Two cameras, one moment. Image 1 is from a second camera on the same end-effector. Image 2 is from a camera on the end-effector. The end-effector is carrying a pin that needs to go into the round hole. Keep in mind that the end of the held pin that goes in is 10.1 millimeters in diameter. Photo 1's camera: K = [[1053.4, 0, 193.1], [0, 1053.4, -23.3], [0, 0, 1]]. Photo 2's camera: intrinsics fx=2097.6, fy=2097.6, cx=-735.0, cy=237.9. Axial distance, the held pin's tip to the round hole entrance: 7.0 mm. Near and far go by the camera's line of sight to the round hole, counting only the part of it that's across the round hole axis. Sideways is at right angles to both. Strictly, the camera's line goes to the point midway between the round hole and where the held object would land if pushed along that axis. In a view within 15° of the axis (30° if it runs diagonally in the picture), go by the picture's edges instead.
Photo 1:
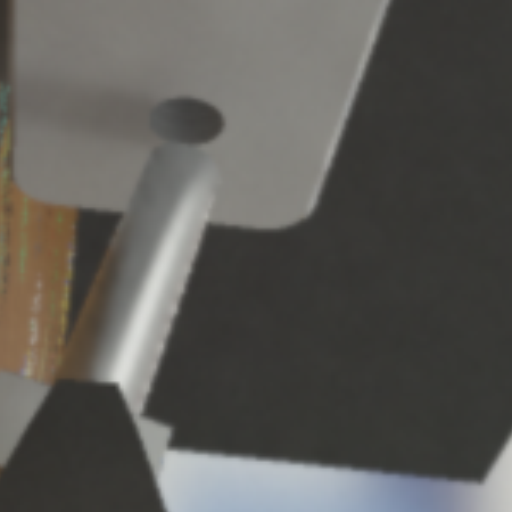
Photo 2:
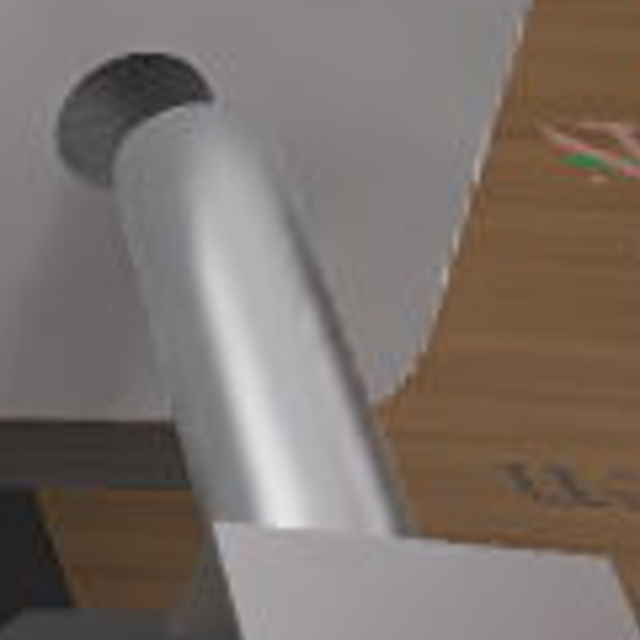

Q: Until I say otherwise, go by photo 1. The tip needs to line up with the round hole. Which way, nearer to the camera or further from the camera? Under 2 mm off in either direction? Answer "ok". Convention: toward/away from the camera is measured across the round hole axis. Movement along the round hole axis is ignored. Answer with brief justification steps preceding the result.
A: Photo 1: tip at (183, 170), round hole at (186, 122)
Photo 2: tip at (194, 165), round hole at (134, 123)
Let g be the gap along the axis, d the offset away from photo 1's camera, and s the offset to the right in photo 1
s ≈ 0.1 mm
In photo 1 it looks 6.4 mm out along the axis: 0.79 g + 0.62 d = 6.4
In photo 2 it looks 1.2 mm across the axis (right is positive): 0.77 d + 0.64 s = 1.2
Solving: g = 6.9 mm, d = 1.5 mm
Answer: ok
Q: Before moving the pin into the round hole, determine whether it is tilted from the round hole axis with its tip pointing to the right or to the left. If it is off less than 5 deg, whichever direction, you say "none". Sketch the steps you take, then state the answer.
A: Tip at (183, 170)
30 mm back along its center line: (109, 362)
If it were straight, that would be at (166, 391)
The difference has a component of 59.0 px to the left
At about 9.02 px/mm, that's 59.0 / 9.02 = 6.5 mm
Its back end leans asin(6.5 / 30) = 13° that way, so its tip points to the right
Answer: Right
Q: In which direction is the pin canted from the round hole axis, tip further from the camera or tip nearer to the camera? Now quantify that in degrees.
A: Further, 8 deg
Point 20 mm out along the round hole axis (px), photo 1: (176, 251)
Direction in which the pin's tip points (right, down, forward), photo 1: [0.26, -0.56, 0.79]
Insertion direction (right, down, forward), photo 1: [0.06, -0.69, 0.72]
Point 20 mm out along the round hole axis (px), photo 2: (250, 262)
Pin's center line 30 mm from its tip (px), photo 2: (301, 509)
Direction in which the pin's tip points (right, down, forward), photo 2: [0.14, -0.64, 0.75]
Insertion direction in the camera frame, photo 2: [0.03, -0.46, 0.89]
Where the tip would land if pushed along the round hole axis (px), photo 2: (156, 121)
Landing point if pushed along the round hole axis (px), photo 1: (186, 128)
